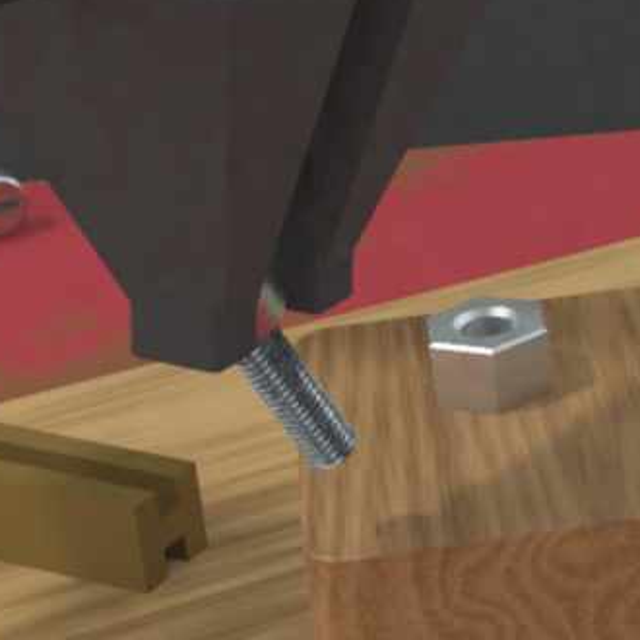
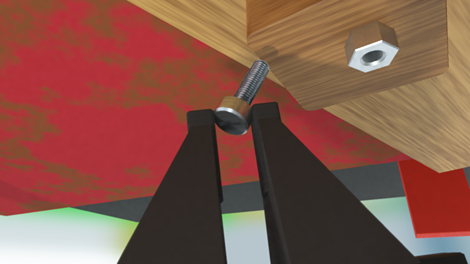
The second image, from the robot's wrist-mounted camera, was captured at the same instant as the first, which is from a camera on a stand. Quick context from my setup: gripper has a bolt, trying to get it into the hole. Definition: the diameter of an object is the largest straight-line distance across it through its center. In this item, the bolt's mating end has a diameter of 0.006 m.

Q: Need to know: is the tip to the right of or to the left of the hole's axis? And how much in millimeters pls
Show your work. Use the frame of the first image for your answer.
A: Tip at (334, 450), hole at (486, 321)
Gap along the axis ≈ 2.2 mm
Pushed straight in, it lands at (337, 467)
Its miss has a component of 165.2 px to the left
Scale that way ≈ 8.72 px/mm
Offset = 165.2 / 8.72 = 18.9 mm
Final answer: left, 18.9 mm
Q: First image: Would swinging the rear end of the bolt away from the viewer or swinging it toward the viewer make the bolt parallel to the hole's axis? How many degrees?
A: away, 14 deg
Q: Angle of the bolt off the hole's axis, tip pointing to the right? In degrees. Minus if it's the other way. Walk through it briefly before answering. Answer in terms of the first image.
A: Tip at (334, 450)
10 mm back along its center line: (291, 391)
If it were straight, that would be at (324, 369)
The difference has a component of 34.6 px to the left
At about 9.36 px/mm, that's 34.6 / 9.36 = 3.7 mm
Its rear end leans asin(3.7 / 10) = 22° that way, so its tip points to the right
Final answer: 22
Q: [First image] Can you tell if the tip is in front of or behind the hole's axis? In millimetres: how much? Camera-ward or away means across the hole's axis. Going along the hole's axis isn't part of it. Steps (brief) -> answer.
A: The first image: tip at (334, 450), hole at (486, 321)
The second image: tip at (261, 66), hole at (373, 58)
Let g be the gap along the axis, d the offset away from the first image's camera, and s the offset to the right in the first image
s ≈ -19.0 mm
In the first image it looks -12.1 mm out along the axis: 0.9 g + 0.43 d + 0.01 s = -12.1
In the second image it looks -33.3 mm across the axis (right is positive): 1.0 d + 0.06 s = -33.3
Solving: g = 2.1 mm, d = -32.2 mm
Final answer: in front, 32.2 mm
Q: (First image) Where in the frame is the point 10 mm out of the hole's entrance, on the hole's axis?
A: (478, 247)
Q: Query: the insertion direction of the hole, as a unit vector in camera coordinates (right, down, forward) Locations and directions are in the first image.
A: [0.04, 0.93, 0.37]
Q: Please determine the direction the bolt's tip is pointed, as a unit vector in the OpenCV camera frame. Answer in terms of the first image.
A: [0.35, 0.71, 0.61]
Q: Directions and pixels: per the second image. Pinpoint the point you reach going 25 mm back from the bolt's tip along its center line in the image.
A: (232, 118)
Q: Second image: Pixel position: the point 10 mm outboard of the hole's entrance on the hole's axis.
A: (378, 83)
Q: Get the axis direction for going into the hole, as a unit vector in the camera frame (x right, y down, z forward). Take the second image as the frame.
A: [0.01, -0.90, 0.43]
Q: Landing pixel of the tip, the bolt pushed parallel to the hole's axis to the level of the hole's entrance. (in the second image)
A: (261, 61)
